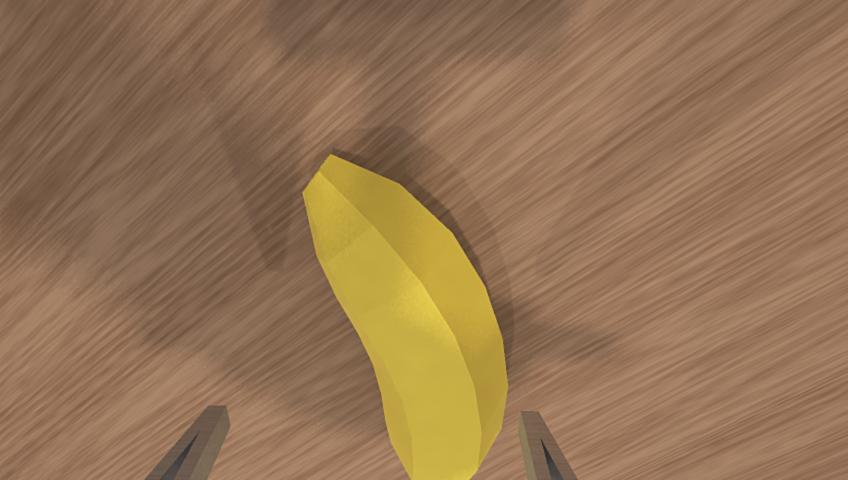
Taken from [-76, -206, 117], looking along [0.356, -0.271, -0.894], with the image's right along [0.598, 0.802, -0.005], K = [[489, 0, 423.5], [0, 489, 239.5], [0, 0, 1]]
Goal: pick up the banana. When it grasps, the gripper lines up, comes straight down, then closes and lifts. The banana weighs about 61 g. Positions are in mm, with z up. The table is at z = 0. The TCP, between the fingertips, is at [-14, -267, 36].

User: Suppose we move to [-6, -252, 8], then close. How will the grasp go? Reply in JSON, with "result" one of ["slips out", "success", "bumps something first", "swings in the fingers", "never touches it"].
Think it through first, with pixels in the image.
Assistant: Open fingertips: [322, 332] and [561, 336]
Their height above the table: 8 mm
Way in: clear.
The fingers overlap it by 23 mm from their tips.
Width at the pads: 37 mm
Once gripped, the pads press on it about 15° from head-on.
Weight: about 61 g
Center of mass: [423, 351], 3 mm horizontally from the middle of where it's gripped
The pads can hold that.
Answer: {"result": "success"}
